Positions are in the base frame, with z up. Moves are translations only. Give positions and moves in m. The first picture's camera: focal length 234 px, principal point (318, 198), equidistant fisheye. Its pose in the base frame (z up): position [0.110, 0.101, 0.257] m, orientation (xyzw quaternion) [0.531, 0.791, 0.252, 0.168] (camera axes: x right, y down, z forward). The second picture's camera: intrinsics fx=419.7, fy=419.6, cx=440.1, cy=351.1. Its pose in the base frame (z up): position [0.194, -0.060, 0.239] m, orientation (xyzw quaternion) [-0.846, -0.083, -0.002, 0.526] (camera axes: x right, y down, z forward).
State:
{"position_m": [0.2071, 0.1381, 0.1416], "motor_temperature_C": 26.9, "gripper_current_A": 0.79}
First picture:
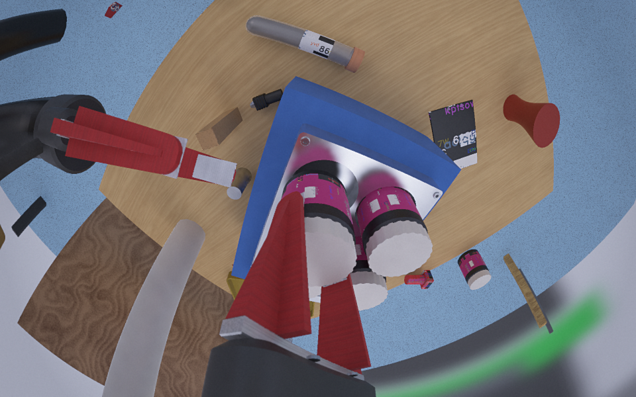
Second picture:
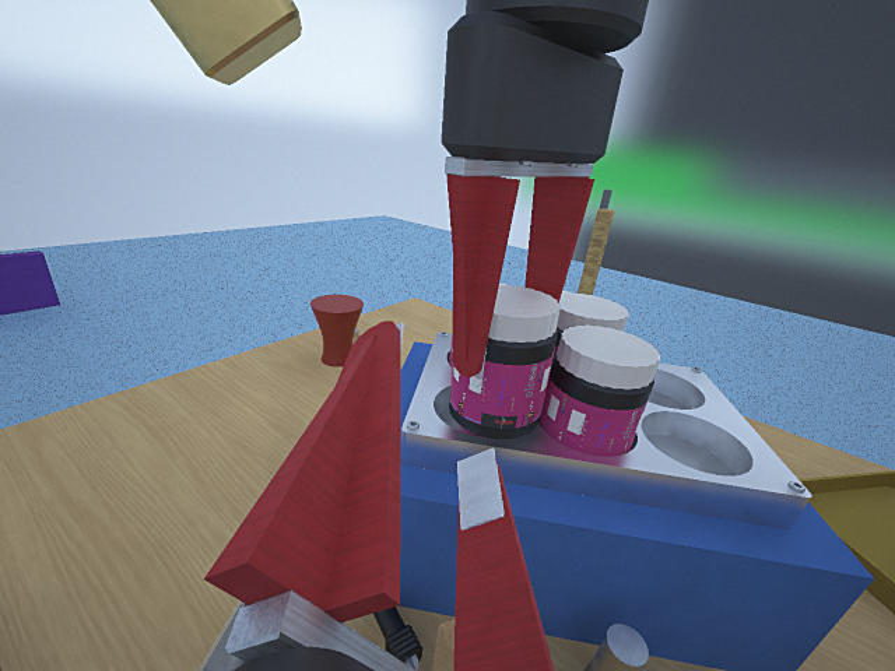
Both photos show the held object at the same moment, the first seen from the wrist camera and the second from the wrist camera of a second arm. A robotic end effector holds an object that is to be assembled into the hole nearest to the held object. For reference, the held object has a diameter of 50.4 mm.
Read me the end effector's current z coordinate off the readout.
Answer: 0.1416
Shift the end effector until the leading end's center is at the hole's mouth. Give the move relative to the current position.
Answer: [-0.0070, 0.0047, -0.0007]
